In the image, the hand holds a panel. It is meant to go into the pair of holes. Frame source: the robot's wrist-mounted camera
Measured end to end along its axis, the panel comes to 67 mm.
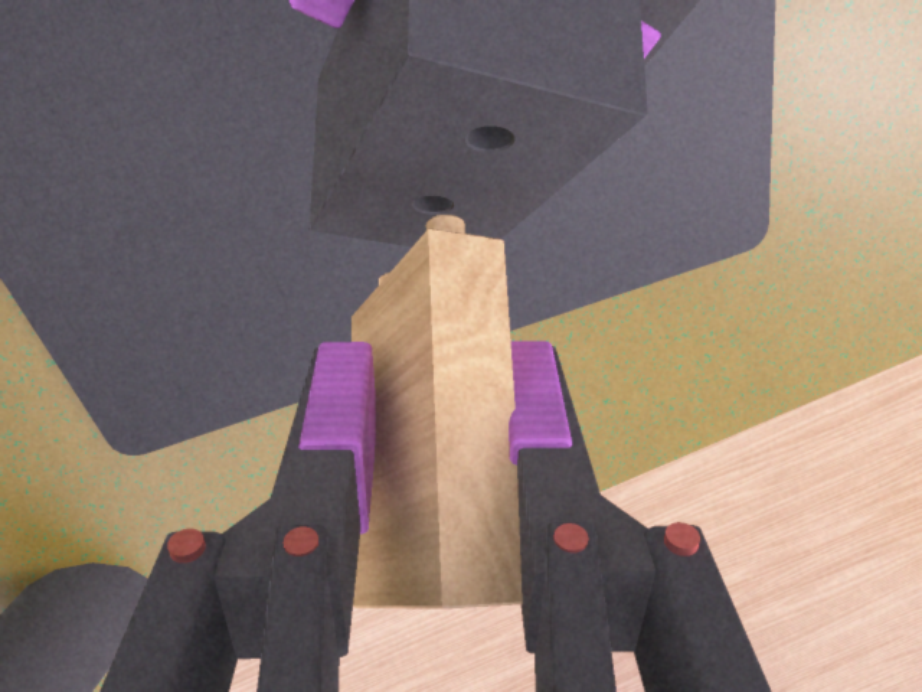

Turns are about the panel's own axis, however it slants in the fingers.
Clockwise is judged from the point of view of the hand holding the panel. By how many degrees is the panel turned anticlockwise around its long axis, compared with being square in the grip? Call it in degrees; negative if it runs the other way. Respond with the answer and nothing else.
-22

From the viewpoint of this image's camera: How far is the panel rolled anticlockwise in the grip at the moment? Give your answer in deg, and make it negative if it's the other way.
-22
